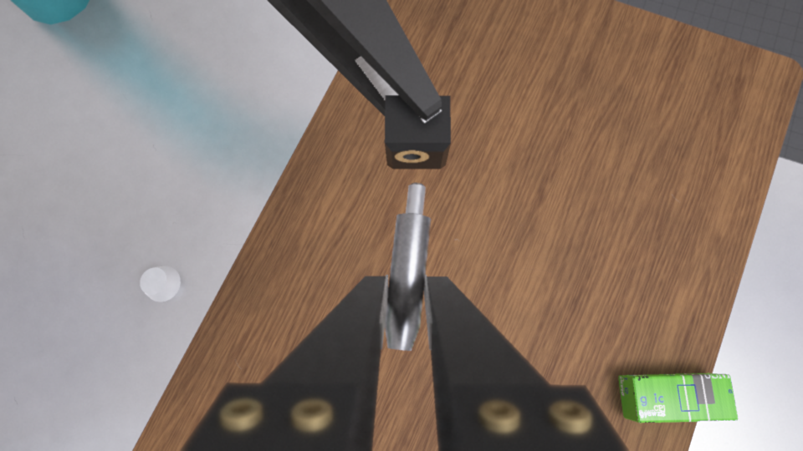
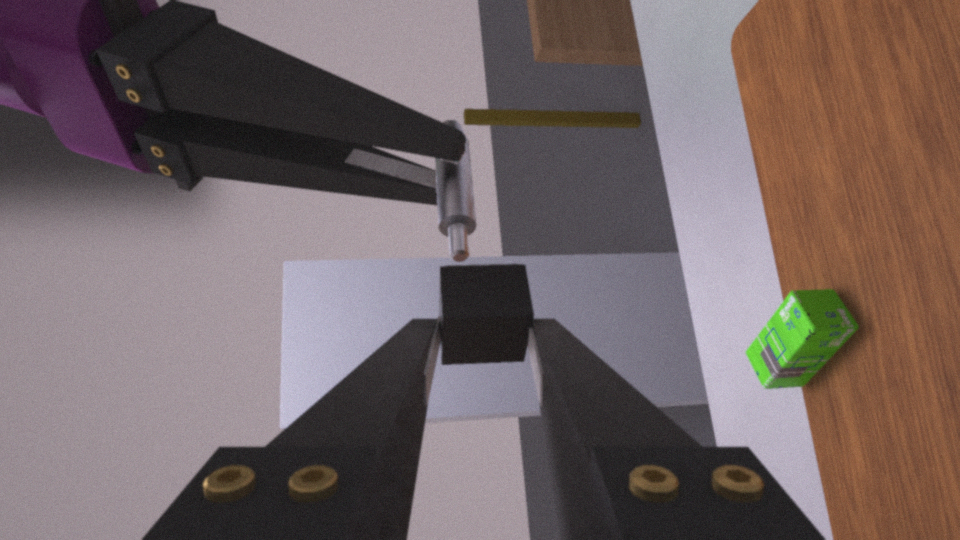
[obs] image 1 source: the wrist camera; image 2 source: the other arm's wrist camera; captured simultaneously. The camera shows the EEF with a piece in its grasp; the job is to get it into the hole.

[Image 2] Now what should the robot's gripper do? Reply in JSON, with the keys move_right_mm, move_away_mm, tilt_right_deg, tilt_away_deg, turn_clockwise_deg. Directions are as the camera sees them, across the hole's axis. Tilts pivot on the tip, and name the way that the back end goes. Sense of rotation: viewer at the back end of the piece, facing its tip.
{"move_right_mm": 1.0, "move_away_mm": -1.7, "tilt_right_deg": 0, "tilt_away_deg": 6, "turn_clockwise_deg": 0}
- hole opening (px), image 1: (411, 156)
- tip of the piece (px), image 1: (417, 184)
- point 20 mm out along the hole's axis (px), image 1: (411, 216)
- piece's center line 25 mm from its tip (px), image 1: (409, 261)
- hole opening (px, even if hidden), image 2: (465, 280)
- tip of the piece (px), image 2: (459, 258)
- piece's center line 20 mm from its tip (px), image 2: (455, 202)
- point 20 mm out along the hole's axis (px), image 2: (460, 226)
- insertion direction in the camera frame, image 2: [0.09, 0.76, -0.64]
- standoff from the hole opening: 9.6 mm
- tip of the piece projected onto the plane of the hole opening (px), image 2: (462, 285)
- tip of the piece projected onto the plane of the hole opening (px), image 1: (417, 155)
